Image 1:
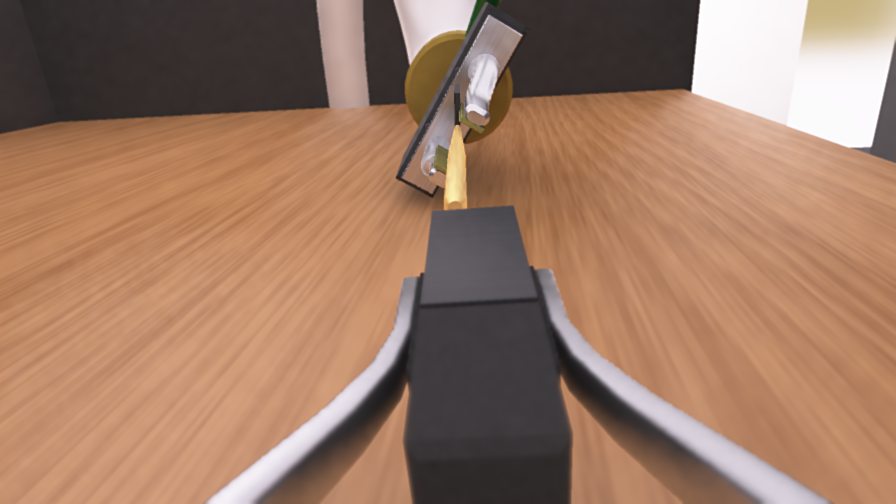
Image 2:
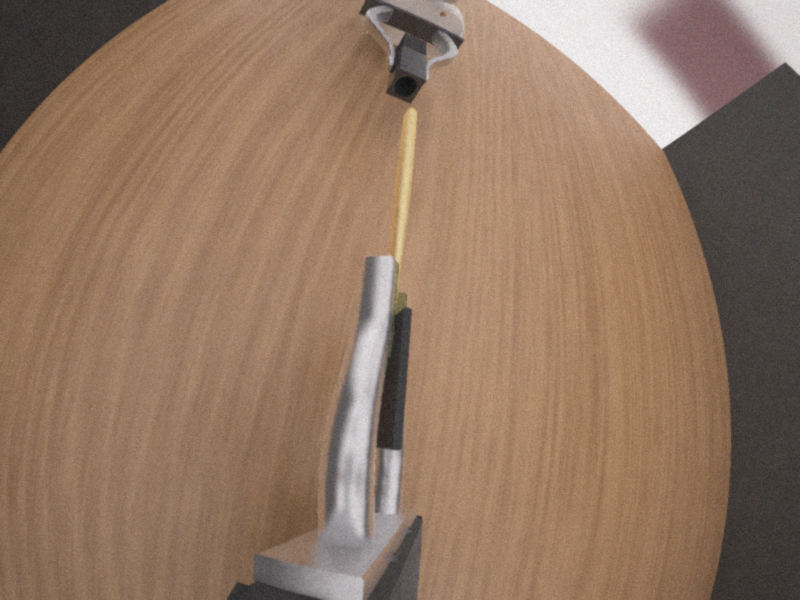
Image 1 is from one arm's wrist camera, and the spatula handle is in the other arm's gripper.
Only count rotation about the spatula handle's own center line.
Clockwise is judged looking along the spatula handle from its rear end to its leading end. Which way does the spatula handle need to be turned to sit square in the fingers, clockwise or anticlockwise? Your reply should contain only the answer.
Anticlockwise
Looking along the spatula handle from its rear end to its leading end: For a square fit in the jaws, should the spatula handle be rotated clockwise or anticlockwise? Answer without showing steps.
Anticlockwise
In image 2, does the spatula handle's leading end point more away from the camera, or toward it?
Away
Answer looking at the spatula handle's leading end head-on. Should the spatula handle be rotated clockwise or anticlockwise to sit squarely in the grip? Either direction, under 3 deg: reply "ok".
Clockwise
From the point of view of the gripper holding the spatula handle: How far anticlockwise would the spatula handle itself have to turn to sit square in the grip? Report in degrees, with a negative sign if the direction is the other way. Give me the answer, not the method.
30.3
